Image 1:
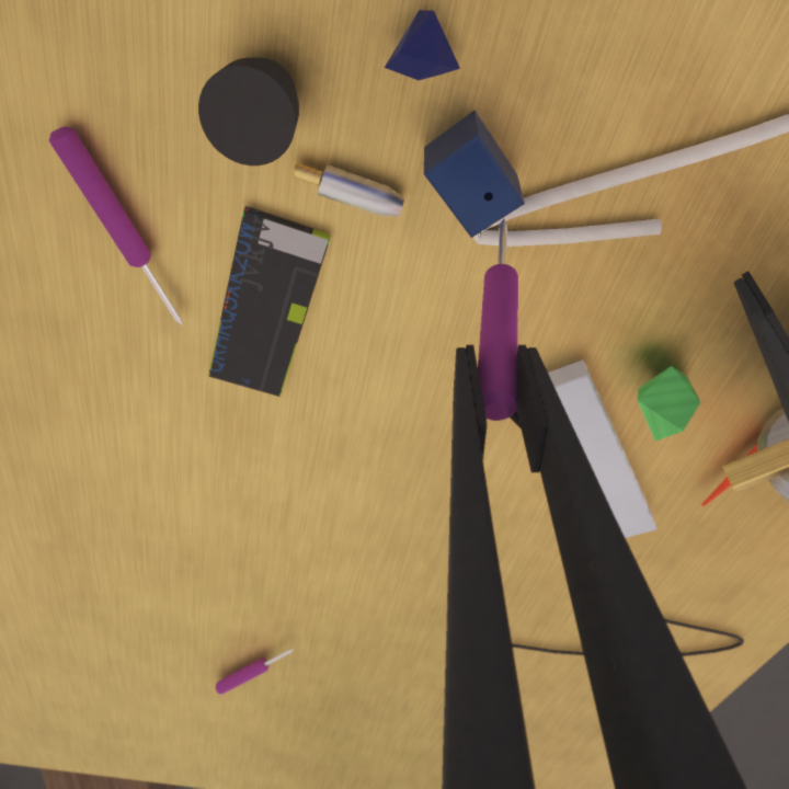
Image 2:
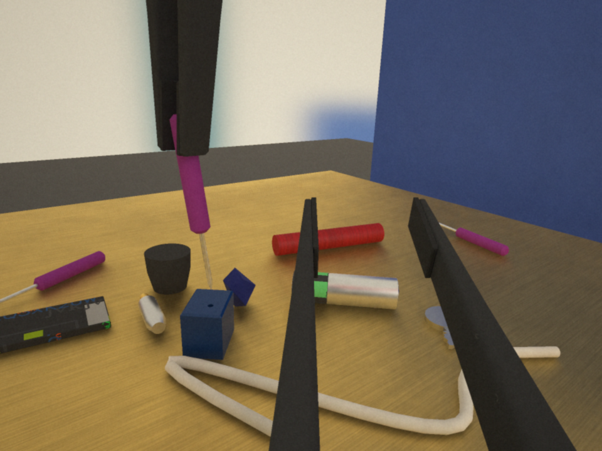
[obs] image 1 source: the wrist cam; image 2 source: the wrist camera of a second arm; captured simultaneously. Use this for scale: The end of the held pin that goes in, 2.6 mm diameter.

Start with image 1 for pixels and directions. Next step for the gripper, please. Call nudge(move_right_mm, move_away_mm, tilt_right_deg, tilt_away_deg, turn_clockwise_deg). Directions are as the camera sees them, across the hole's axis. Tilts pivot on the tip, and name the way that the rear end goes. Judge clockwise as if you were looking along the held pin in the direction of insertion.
nudge(-3.7, -3.4, 6, -3, 0)

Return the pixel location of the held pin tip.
(503, 218)

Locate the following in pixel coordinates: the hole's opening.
(488, 196)

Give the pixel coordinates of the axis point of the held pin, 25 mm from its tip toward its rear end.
(501, 260)

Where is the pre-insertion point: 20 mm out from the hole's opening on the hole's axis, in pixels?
(492, 222)

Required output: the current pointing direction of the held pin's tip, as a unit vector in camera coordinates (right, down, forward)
[0.14, -0.69, 0.71]

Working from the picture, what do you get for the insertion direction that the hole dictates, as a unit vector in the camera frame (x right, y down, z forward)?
[0.05, -0.64, 0.77]

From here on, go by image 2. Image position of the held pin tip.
(211, 289)

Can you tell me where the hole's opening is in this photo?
(210, 305)

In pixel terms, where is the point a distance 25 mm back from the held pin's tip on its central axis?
(203, 245)

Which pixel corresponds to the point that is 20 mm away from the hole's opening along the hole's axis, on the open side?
(209, 272)

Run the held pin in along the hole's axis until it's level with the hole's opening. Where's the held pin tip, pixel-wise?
(212, 310)

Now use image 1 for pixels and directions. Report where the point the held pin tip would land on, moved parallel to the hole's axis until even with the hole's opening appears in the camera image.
(500, 203)
